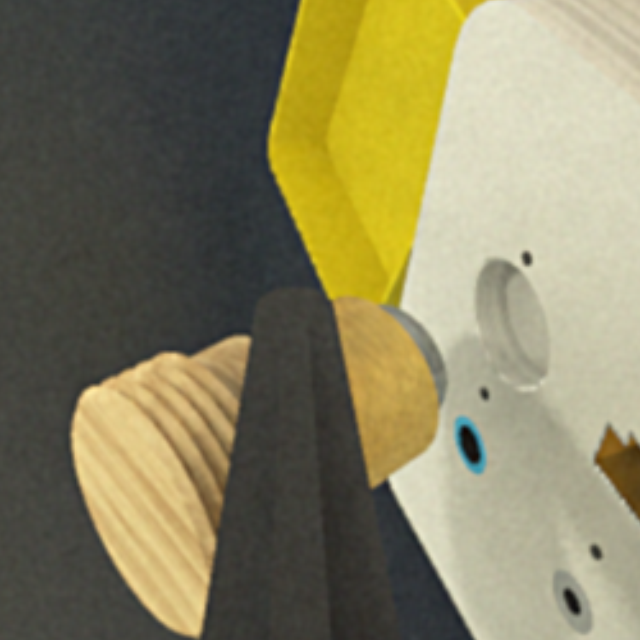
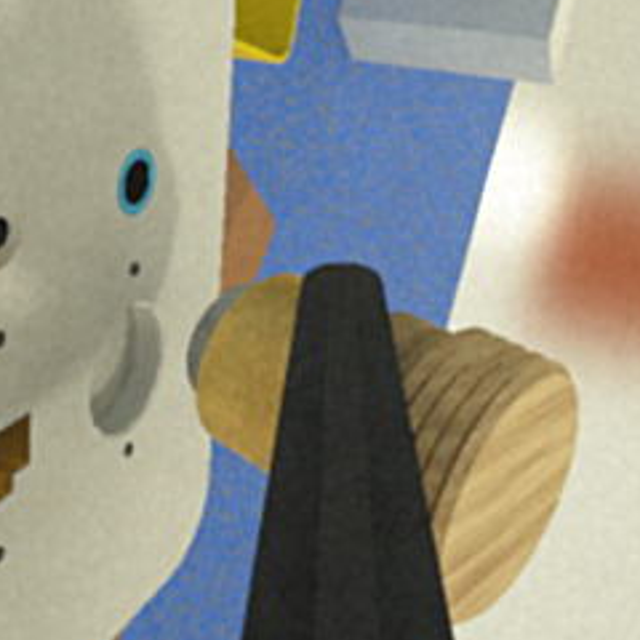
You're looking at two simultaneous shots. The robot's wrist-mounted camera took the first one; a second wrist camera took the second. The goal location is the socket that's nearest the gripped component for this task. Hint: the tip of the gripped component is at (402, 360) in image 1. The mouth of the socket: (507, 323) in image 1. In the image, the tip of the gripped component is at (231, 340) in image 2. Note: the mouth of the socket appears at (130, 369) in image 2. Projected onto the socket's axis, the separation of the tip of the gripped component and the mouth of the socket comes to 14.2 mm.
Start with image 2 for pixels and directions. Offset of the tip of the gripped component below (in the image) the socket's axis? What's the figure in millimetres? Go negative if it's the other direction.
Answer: -7.4
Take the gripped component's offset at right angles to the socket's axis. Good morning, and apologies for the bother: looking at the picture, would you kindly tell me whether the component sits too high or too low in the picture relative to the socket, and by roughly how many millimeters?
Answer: Too high, by 7.4 mm
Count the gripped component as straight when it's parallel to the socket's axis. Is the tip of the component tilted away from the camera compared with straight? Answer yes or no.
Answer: yes
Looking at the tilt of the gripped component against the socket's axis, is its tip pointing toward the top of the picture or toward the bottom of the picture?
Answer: Up
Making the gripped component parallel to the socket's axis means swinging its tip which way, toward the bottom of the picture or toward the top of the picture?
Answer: Down
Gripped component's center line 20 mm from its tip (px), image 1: (299, 420)
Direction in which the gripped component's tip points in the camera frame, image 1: [0.76, -0.29, 0.59]
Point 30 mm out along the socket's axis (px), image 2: (323, 422)
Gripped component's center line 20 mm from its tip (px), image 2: (340, 400)
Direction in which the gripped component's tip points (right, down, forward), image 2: [-0.75, -0.26, 0.60]
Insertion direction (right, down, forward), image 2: [-0.92, -0.15, 0.35]
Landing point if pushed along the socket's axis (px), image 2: (145, 319)
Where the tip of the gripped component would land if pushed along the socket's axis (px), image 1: (485, 338)
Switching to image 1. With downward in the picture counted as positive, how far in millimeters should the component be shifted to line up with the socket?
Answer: -1.2 mm
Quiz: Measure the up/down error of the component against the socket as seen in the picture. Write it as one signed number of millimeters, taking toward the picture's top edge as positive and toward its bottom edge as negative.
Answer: -1.2 mm
